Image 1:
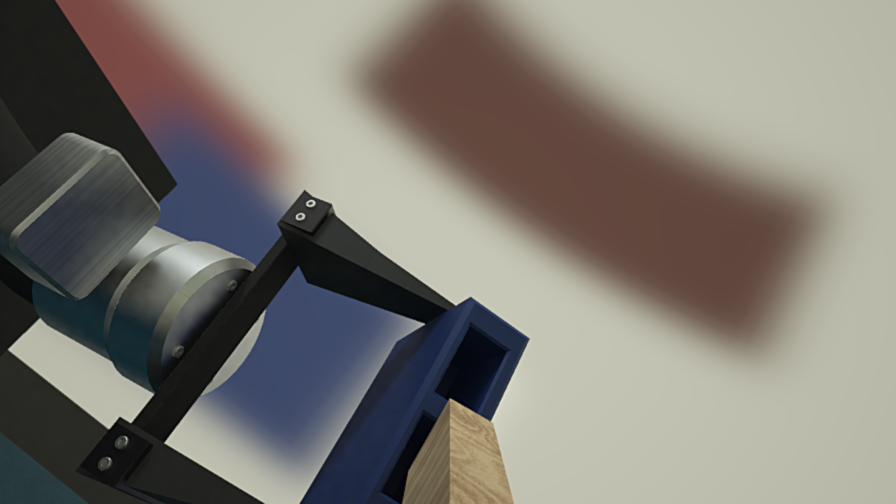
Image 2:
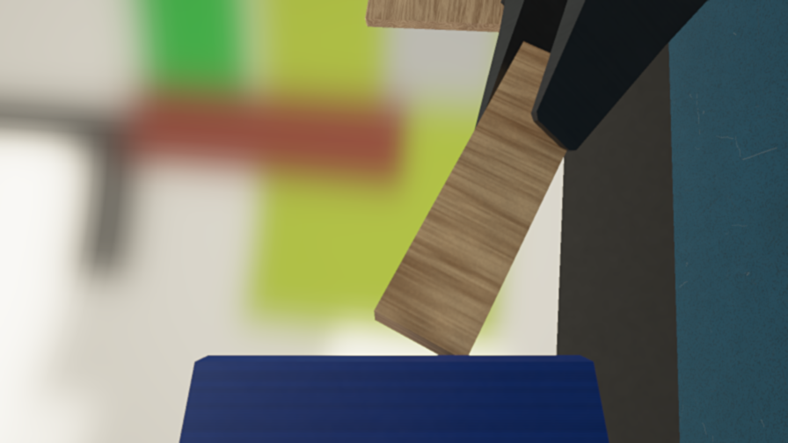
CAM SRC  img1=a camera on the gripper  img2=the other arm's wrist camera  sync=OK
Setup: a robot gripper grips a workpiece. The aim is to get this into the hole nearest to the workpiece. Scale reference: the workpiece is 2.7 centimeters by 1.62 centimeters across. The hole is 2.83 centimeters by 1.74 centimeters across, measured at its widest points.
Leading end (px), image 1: (450, 446)
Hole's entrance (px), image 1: (425, 465)
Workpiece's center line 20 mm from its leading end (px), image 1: (451, 469)
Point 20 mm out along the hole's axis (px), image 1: (448, 464)
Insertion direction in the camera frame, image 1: [-0.38, 0.32, 0.87]
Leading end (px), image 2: (417, 339)
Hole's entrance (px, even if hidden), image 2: (447, 367)
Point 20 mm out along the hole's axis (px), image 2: (443, 295)
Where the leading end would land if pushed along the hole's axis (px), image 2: (418, 369)
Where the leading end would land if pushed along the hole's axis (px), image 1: (441, 447)
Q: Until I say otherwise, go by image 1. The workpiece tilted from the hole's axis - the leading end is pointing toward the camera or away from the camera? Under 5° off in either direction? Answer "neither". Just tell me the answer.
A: Away
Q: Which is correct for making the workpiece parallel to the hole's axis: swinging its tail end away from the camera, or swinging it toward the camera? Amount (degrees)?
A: Away, 24°
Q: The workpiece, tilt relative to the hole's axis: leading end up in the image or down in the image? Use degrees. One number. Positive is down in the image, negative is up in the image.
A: -19
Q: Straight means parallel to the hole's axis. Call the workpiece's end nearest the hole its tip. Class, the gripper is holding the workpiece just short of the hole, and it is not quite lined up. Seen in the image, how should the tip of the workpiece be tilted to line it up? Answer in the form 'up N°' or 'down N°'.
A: down 19°
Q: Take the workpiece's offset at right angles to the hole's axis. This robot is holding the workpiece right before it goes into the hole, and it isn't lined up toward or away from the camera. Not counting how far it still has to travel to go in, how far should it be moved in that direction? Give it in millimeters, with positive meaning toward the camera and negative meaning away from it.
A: +6.1 mm
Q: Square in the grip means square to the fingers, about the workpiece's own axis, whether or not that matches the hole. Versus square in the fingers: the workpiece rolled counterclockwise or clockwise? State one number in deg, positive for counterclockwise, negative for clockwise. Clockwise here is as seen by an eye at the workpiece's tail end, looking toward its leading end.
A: -30
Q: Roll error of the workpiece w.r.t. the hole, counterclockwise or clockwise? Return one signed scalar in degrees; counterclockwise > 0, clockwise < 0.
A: 4
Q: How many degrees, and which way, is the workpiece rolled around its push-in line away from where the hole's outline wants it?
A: 4° counterclockwise.
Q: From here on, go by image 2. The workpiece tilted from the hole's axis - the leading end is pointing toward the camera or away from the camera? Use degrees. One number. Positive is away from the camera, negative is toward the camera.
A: 7
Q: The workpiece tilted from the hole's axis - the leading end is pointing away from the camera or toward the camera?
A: Away
